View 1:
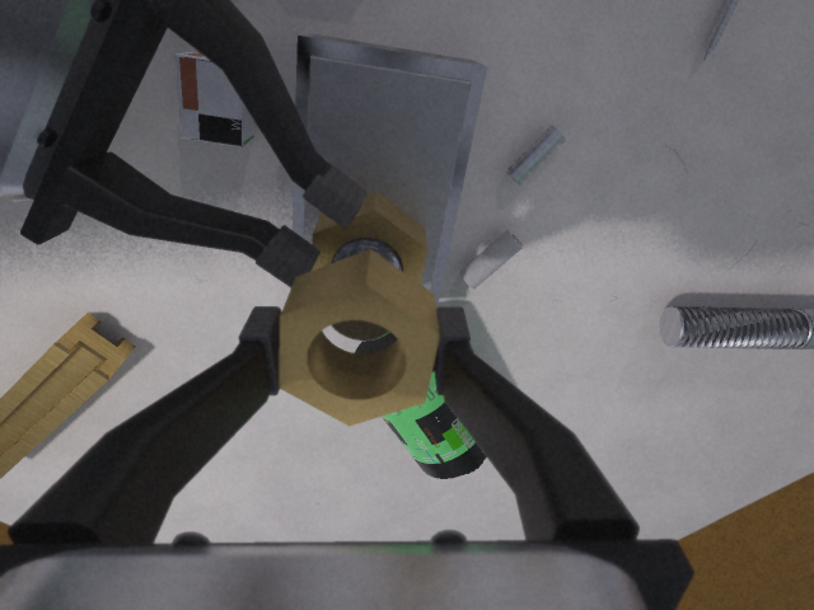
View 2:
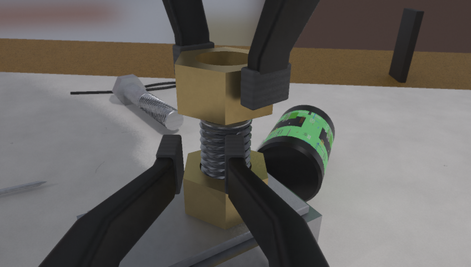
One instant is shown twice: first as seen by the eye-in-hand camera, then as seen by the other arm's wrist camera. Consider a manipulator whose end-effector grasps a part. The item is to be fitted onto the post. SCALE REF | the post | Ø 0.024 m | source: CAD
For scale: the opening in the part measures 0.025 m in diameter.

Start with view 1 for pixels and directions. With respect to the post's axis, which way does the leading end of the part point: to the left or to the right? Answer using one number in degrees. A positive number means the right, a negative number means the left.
0
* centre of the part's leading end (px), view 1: (362, 318)
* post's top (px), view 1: (362, 310)
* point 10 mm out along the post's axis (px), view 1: (360, 328)
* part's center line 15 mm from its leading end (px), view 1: (358, 349)
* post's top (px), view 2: (225, 115)
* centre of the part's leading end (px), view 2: (225, 104)
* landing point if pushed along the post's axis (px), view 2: (225, 114)
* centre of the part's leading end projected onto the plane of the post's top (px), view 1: (363, 309)
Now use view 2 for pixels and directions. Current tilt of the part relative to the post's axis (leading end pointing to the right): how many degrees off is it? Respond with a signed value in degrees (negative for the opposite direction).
0
